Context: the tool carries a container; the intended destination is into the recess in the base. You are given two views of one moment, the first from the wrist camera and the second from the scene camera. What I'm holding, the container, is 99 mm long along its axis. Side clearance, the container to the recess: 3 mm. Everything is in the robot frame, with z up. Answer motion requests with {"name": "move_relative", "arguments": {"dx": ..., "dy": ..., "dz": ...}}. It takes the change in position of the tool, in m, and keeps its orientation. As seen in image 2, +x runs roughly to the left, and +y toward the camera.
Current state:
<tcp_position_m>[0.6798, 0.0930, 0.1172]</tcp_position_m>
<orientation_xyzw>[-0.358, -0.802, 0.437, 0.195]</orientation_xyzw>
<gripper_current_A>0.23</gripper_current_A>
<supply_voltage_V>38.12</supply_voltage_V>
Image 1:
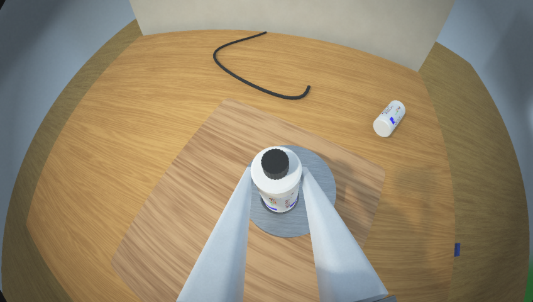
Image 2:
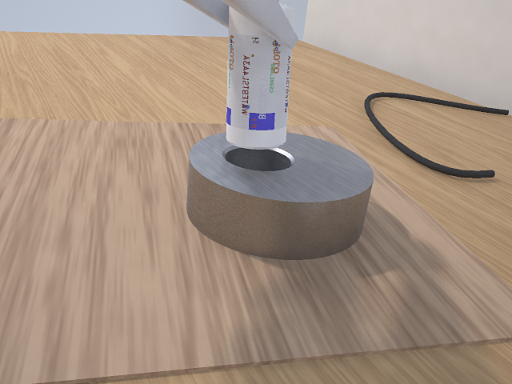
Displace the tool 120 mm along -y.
{"name": "move_relative", "arguments": {"dx": 0.0000, "dy": -0.1200, "dz": 0.0000}}
